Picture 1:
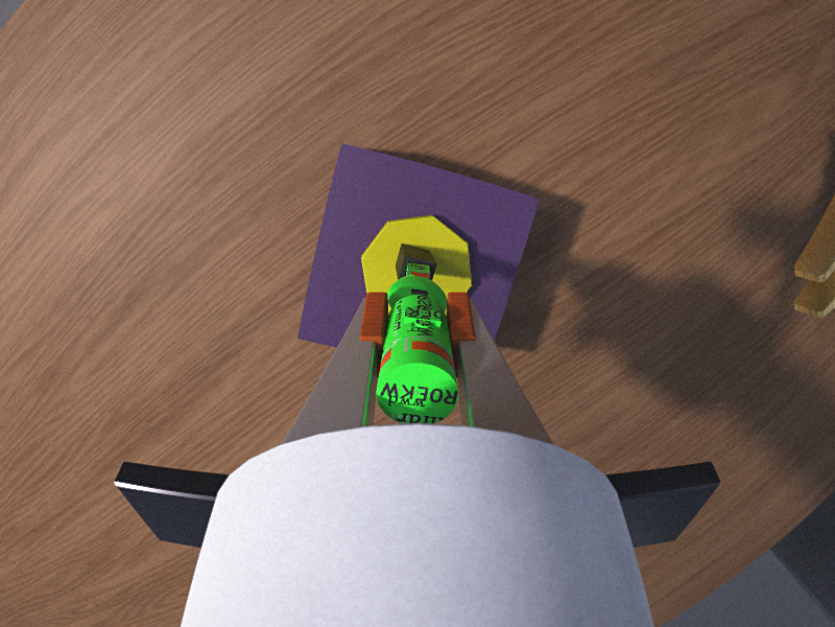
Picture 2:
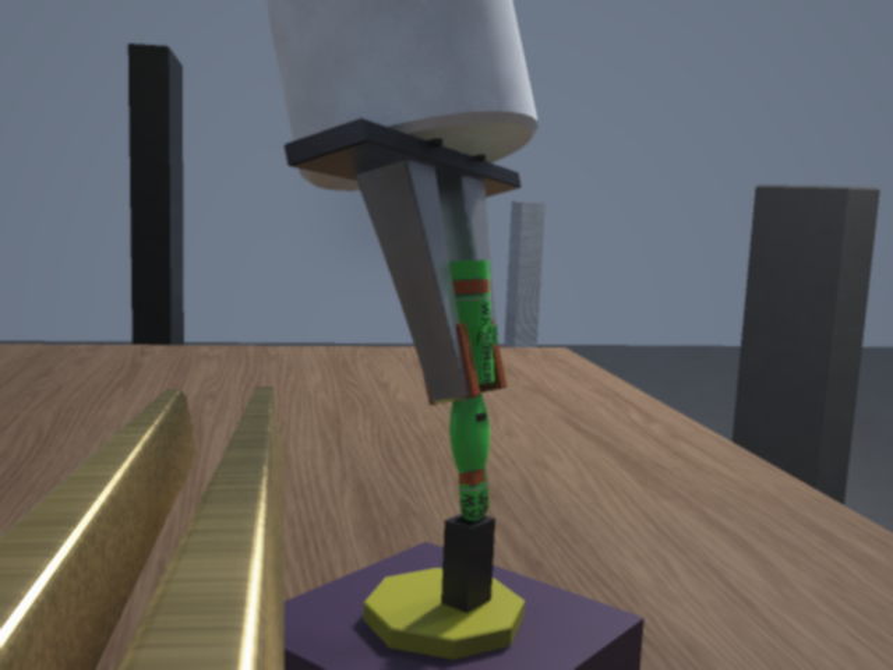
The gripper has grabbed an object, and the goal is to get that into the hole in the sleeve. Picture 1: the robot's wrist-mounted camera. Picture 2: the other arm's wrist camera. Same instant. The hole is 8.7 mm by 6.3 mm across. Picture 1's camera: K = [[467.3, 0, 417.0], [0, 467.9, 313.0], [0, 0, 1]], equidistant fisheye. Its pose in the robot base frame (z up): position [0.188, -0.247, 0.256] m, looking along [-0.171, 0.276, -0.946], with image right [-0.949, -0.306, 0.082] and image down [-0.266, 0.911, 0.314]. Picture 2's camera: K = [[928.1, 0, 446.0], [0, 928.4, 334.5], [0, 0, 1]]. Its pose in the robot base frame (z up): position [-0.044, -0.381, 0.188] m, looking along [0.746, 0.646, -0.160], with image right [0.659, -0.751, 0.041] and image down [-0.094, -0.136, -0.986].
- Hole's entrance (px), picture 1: (417, 272)
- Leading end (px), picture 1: (417, 268)
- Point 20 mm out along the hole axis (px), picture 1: (422, 286)
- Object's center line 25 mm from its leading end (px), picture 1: (417, 297)
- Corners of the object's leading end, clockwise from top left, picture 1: (411, 262), (424, 264), (423, 273), (410, 271)
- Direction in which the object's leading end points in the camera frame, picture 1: [0.00, -0.45, 0.89]
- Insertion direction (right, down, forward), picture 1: [-0.08, -0.31, 0.95]
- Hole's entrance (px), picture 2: (470, 519)
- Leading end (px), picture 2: (475, 518)
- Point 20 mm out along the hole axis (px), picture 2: (473, 454)
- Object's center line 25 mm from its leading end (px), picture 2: (470, 435)
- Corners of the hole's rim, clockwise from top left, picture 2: (453, 520), (470, 513), (487, 518), (469, 525)
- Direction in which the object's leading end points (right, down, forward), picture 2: [0.06, 1.00, 0.03]
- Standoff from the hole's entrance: 1 mm
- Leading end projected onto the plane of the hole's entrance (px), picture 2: (475, 520)
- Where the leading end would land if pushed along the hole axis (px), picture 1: (417, 267)

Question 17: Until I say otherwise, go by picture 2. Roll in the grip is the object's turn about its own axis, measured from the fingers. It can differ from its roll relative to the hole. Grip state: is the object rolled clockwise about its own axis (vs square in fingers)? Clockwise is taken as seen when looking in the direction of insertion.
Yes

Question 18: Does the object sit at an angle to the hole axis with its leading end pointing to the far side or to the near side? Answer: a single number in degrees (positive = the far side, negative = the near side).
-7

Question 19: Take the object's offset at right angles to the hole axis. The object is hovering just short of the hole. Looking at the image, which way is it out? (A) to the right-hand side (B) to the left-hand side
A

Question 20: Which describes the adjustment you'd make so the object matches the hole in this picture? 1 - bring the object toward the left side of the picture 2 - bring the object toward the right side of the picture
1

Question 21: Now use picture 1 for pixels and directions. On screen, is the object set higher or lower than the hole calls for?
higher

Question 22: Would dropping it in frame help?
Yes
